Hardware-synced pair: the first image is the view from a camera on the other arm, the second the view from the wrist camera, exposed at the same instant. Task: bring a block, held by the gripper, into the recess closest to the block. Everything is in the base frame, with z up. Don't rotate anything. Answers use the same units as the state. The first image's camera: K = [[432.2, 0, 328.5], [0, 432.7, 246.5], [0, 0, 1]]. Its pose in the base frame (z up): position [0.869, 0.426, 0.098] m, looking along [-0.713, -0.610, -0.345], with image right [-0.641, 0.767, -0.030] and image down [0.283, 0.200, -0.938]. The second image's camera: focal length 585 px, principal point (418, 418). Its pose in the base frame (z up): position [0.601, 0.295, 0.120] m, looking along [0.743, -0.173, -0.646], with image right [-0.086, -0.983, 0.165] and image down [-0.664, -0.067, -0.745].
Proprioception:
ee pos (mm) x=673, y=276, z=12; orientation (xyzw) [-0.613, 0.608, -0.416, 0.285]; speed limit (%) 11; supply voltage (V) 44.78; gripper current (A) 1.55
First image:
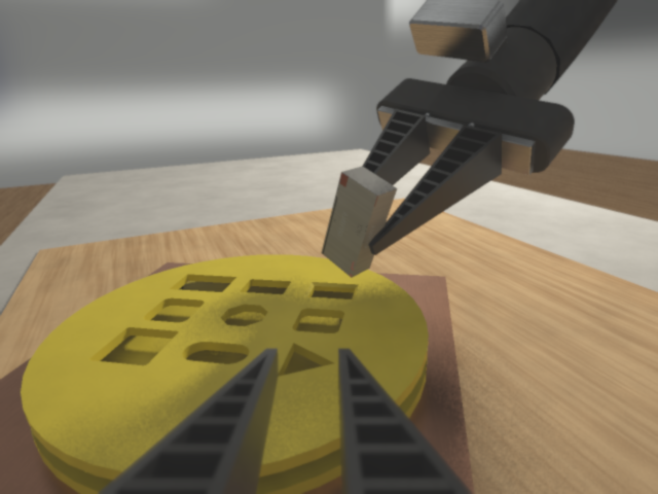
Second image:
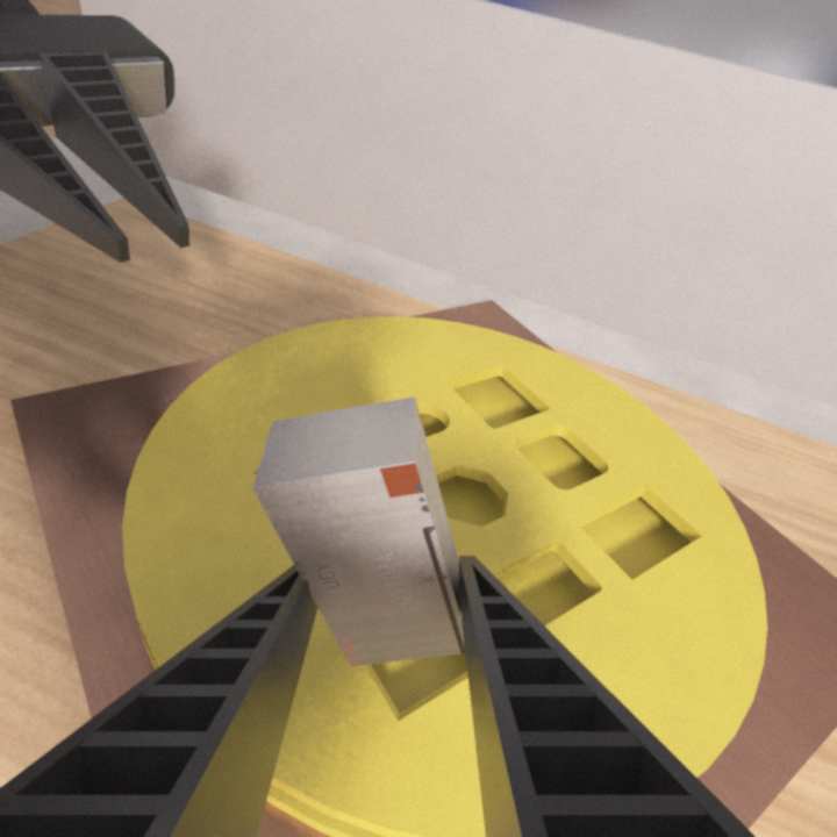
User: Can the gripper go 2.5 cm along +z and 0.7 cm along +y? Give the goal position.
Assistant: x=673, y=283, z=37

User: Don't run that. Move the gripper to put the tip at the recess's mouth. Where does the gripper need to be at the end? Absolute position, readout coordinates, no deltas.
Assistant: x=677, y=268, z=-9
